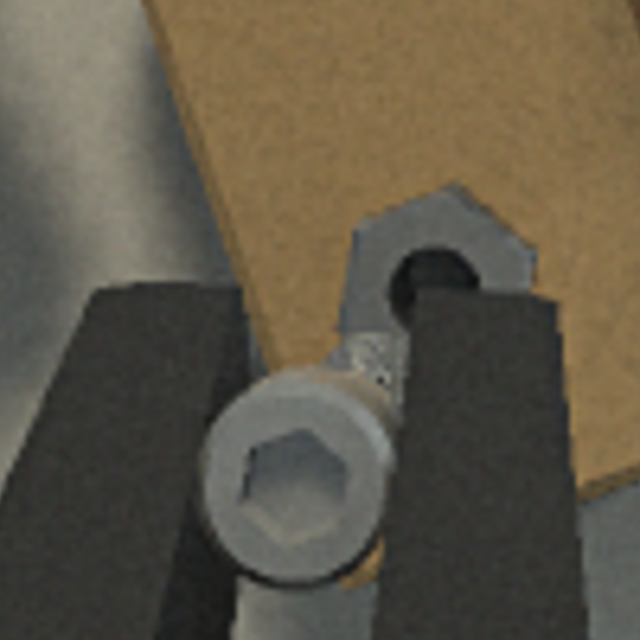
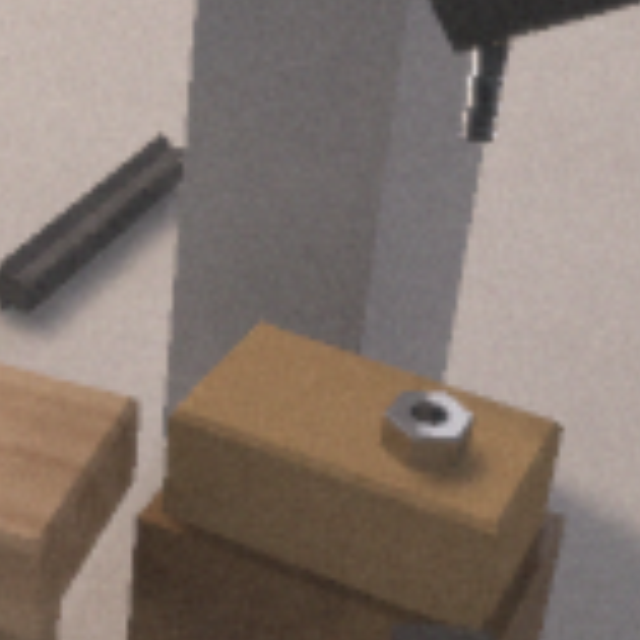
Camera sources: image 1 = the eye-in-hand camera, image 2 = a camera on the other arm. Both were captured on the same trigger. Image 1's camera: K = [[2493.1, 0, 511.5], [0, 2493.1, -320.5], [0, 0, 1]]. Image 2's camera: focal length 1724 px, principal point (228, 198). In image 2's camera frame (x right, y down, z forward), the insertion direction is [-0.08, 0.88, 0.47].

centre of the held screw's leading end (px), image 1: (373, 380)
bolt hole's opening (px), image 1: (435, 294)
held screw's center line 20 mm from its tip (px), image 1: (313, 461)
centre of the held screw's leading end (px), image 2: (477, 136)
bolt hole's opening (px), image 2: (429, 413)
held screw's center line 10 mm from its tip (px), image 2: (490, 58)
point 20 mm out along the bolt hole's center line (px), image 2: (452, 279)
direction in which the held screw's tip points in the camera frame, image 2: [-0.09, 0.88, 0.47]
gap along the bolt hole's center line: 39.2 mm
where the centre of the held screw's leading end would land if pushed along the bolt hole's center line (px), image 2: (431, 411)
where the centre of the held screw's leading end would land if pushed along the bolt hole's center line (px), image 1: (444, 290)
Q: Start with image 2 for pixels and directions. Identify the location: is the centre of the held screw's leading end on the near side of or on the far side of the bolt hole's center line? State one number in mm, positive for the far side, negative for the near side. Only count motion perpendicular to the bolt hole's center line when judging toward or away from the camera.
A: +0.5
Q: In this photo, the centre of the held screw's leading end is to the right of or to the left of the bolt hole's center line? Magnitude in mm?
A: right, 0.1 mm
